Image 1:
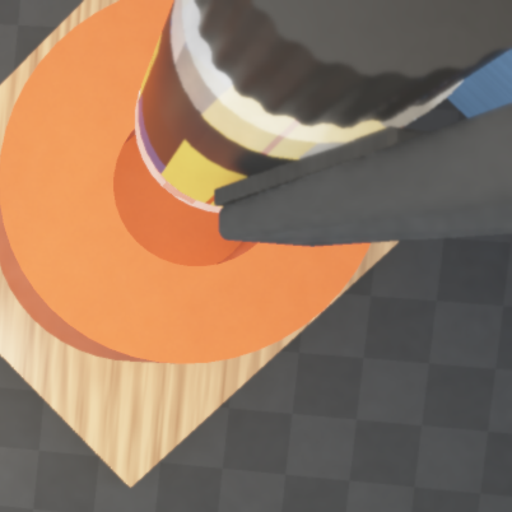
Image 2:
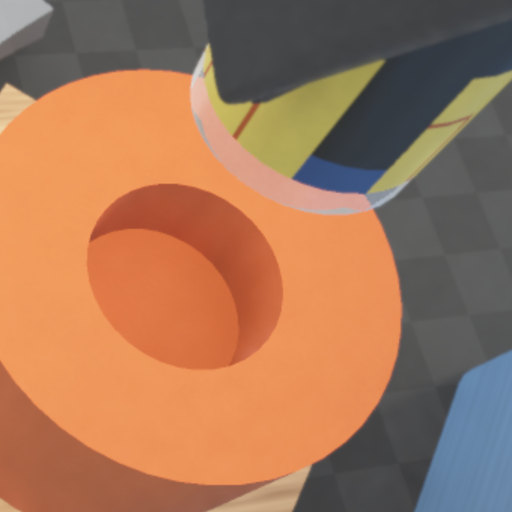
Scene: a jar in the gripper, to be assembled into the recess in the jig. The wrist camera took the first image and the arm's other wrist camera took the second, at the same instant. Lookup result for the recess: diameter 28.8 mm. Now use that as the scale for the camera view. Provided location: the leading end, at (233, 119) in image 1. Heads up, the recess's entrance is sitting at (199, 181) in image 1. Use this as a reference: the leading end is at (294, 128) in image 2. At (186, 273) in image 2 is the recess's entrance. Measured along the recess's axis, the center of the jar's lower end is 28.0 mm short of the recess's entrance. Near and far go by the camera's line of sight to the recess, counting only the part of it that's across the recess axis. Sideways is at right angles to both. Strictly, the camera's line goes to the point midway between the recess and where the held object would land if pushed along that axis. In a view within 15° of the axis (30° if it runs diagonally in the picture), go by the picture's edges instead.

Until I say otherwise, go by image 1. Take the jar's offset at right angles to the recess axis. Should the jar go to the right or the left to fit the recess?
It should go to the right.
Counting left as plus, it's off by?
4 mm
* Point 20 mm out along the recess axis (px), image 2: (256, 198)
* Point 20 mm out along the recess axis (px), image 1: (241, 150)
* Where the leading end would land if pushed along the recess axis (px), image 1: (176, 170)
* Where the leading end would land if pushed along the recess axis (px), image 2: (189, 246)
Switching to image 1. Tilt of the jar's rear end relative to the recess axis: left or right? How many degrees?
Left, 5°
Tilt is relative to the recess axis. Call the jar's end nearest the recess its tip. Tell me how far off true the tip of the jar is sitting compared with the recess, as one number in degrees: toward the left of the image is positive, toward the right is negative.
-5°
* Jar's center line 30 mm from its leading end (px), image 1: (313, 21)
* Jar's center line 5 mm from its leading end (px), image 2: (317, 97)
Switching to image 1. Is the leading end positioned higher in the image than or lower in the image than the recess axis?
Higher
